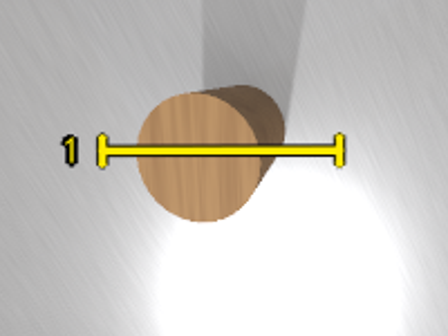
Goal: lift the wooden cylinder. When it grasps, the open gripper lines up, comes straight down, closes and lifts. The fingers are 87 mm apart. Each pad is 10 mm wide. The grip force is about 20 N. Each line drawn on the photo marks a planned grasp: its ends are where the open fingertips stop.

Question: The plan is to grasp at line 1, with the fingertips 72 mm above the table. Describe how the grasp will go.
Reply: It's held firmly, and lifts cleanly.
